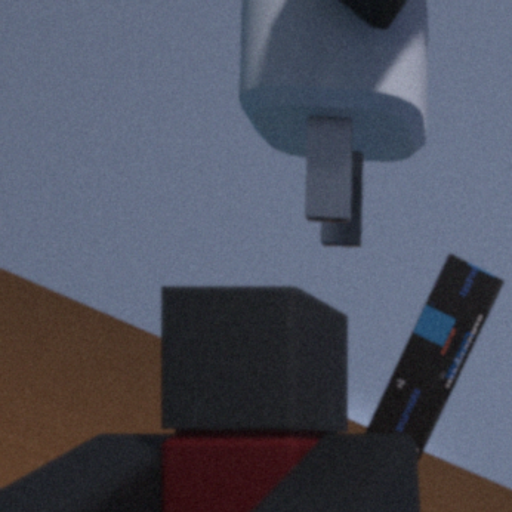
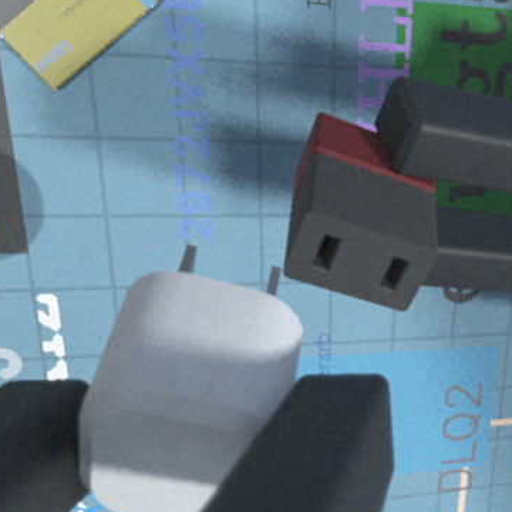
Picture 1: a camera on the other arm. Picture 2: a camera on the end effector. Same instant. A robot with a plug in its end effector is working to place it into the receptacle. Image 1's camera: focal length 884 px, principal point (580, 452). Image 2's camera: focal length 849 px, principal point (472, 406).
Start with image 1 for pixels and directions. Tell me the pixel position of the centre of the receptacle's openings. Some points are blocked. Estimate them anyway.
(263, 303)

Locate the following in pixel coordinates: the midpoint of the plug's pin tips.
(334, 234)

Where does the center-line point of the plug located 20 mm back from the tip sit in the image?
(337, 107)

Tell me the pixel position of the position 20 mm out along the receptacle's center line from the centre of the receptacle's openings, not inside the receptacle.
(263, 148)

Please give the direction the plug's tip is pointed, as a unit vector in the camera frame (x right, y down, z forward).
[-0.01, 1.00, -0.06]

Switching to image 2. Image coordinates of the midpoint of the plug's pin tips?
(232, 269)

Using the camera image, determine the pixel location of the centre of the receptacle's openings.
(360, 264)

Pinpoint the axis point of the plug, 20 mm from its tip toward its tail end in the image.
(207, 362)

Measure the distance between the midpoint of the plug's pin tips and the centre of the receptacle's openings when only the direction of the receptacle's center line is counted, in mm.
14.1

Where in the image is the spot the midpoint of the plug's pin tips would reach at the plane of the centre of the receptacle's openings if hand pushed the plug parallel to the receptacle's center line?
(243, 212)

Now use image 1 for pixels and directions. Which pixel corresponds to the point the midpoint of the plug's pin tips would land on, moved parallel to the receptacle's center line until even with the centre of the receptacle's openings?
(335, 326)

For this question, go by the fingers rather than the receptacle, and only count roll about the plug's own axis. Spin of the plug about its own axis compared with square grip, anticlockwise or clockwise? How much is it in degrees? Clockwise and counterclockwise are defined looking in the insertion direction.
21° clockwise

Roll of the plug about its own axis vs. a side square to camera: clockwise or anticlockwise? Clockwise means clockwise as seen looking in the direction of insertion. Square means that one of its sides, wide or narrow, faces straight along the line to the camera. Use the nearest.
Clockwise

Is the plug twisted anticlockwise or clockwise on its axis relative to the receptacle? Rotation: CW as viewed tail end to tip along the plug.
Anticlockwise

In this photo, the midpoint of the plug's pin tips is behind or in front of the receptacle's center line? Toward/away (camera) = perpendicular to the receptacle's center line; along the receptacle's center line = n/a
Behind

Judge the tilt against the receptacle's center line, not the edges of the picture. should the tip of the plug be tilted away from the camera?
yes

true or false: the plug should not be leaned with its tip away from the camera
false

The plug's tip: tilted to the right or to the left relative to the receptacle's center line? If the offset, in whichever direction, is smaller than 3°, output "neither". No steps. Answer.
neither
